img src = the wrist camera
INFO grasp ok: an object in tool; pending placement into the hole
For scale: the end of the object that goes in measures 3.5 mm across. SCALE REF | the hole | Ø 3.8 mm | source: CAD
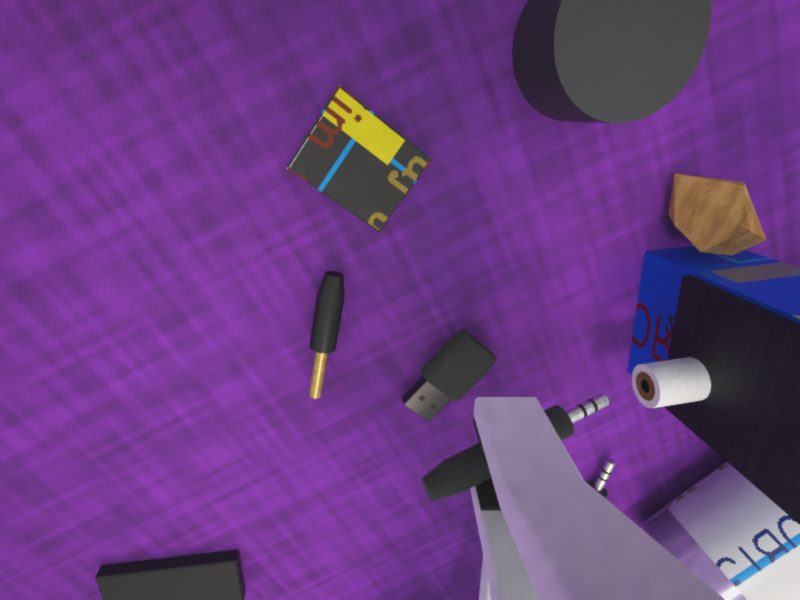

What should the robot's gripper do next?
Tilt the object's tail end 15 degrees toward the top of the picture and 4 degrees away from the viewer, pivoting on its tip. Move the object 1.6 mm toward the top of the picture and 5.3 mm away from the viewer. Then push it straight in.

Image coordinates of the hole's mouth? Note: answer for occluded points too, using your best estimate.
(645, 386)

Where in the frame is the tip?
(605, 398)

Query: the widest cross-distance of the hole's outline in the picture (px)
14 px

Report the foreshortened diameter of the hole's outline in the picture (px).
8 px

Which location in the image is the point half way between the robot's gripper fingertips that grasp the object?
(501, 438)

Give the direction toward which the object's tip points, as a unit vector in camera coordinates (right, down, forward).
[0.90, -0.35, 0.24]

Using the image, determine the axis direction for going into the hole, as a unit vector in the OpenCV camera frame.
[0.99, -0.12, 0.11]

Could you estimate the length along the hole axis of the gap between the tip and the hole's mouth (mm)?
15.3 mm

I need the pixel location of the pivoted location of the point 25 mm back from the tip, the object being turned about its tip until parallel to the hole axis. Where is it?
(516, 412)

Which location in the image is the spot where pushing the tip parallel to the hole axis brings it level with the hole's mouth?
(658, 390)

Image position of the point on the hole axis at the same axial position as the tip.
(594, 393)
